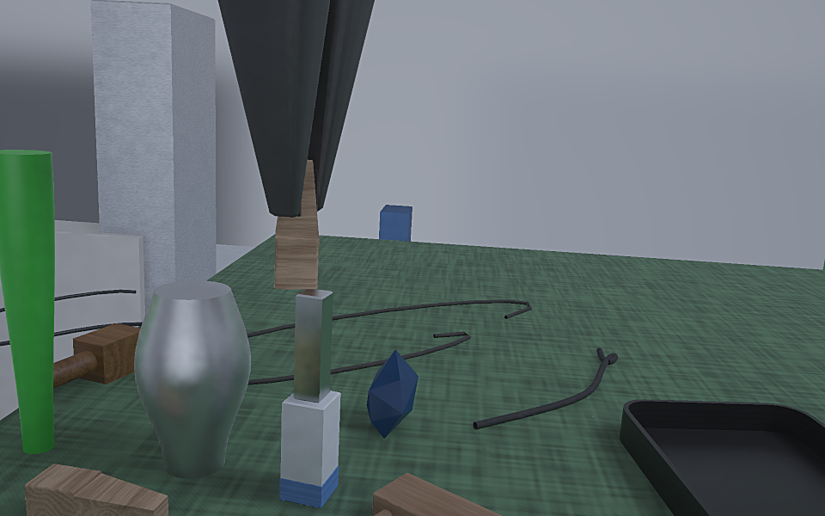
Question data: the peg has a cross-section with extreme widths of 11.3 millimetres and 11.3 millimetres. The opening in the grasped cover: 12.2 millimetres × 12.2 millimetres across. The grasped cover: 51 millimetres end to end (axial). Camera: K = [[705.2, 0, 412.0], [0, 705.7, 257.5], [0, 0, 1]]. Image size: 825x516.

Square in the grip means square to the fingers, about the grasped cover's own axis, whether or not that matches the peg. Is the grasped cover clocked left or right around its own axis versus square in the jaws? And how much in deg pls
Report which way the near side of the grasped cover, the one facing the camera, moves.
26° right
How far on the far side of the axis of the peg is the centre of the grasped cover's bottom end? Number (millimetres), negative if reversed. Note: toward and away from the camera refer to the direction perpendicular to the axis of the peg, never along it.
11.9
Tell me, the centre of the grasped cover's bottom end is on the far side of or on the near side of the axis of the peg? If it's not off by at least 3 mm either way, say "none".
Far side
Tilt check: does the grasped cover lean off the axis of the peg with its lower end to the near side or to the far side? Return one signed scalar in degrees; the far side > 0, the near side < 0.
2
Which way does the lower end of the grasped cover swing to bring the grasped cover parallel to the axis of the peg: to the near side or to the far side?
Near side
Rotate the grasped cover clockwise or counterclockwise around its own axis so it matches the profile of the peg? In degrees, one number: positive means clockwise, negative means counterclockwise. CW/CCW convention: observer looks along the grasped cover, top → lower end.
26
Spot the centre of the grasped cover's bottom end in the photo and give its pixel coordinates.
(295, 283)
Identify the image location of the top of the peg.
(314, 292)
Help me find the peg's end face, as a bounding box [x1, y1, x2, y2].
[298, 288, 330, 297]
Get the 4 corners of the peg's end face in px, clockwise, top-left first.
(298, 294), (308, 288), (330, 291), (321, 297)
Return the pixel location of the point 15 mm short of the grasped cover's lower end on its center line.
(296, 248)
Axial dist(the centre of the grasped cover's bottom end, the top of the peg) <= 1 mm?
Yes
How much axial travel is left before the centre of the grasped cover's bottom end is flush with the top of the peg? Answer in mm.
0.6 mm
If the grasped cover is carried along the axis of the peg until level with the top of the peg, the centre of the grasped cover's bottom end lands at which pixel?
(295, 284)
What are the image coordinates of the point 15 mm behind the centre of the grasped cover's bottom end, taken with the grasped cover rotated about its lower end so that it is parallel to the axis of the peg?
(296, 247)
